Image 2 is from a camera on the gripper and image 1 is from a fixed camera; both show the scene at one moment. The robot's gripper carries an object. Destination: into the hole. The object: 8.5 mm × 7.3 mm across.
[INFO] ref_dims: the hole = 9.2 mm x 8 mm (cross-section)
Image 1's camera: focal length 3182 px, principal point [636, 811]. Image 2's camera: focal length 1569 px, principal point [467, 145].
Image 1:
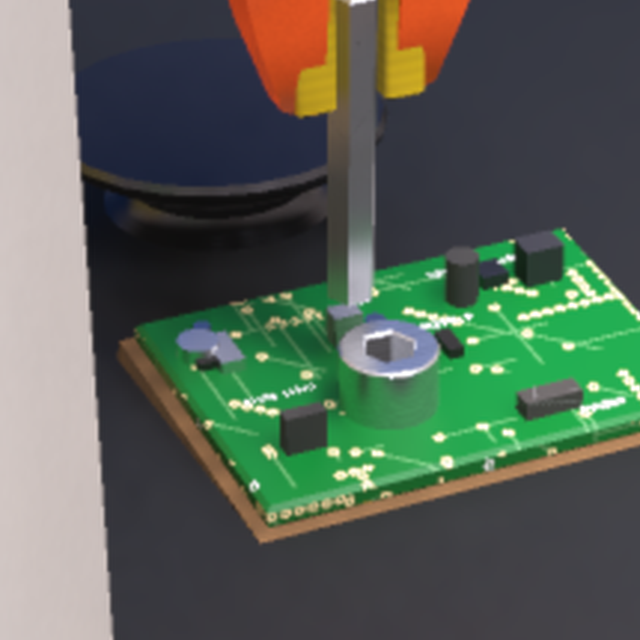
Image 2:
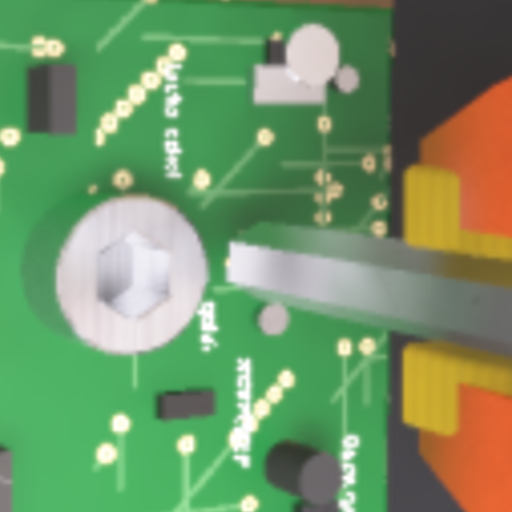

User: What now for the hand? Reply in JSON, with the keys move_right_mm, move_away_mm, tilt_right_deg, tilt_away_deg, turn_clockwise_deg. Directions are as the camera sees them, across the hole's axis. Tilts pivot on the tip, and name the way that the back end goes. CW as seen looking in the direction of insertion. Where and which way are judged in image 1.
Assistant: {"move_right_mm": 6.5, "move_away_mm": -11.2, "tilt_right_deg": -1, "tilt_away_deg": 4, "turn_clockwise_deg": 0}
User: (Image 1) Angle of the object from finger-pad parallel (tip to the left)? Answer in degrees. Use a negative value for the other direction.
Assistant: -0.7
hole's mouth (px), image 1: [389, 346]
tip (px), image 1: [350, 293]
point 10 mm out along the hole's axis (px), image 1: [389, 296]
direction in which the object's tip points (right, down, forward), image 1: [-0.07, 0.70, 0.71]
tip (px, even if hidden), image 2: [258, 260]
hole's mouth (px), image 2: [135, 275]
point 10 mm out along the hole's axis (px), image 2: [175, 284]
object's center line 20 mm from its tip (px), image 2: [341, 275]
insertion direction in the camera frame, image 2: [-0.57, -0.02, 0.82]
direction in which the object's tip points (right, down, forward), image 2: [-0.52, -0.01, 0.85]
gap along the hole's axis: 3.3 mm
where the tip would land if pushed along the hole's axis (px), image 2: [244, 257]
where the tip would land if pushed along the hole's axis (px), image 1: [350, 309]
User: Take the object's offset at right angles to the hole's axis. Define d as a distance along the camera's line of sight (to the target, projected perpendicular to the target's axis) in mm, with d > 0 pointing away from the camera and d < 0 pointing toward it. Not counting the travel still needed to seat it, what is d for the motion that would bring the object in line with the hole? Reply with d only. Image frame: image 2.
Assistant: -12.2
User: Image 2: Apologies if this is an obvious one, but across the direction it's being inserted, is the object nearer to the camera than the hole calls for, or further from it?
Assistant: further
